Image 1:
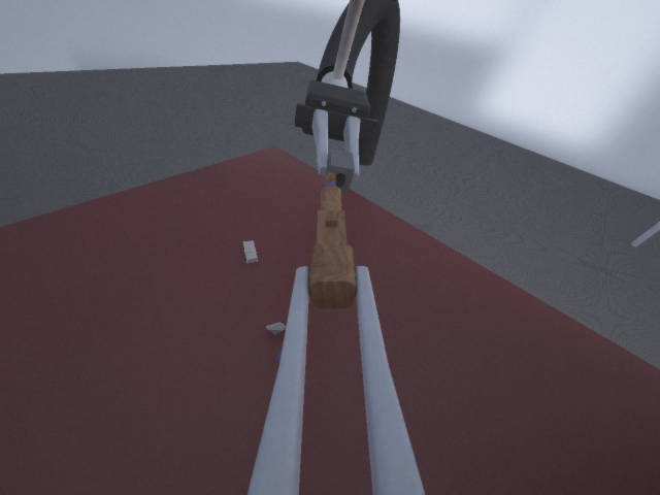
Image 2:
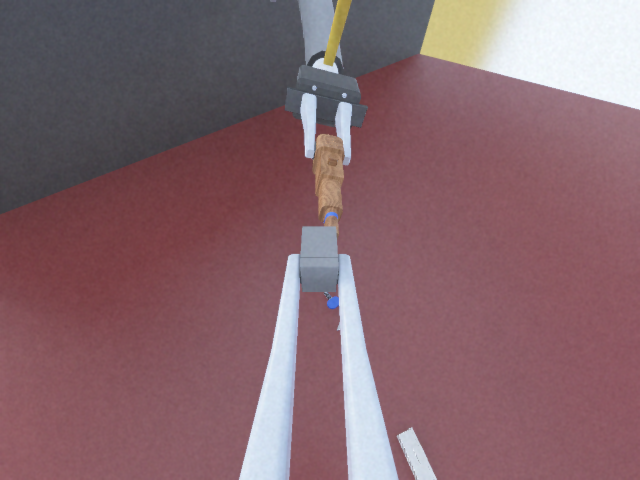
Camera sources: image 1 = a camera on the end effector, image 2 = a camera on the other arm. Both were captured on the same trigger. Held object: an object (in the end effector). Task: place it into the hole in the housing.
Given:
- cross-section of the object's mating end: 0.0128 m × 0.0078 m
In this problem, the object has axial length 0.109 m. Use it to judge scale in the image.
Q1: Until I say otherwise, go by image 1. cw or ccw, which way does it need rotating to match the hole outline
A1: cw

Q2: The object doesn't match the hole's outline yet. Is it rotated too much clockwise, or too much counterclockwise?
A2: It's rotated too much counterclockwise.

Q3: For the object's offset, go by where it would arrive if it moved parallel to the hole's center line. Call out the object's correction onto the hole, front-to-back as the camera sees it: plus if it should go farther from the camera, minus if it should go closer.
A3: +2.4 mm

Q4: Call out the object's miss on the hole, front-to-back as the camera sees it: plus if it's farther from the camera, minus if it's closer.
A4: -2.4 mm

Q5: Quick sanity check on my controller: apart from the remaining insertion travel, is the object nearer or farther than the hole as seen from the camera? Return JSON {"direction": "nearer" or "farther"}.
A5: {"direction": "nearer"}

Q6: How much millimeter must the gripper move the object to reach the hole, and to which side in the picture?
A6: 7.0 mm to the right

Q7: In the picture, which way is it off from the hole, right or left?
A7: left
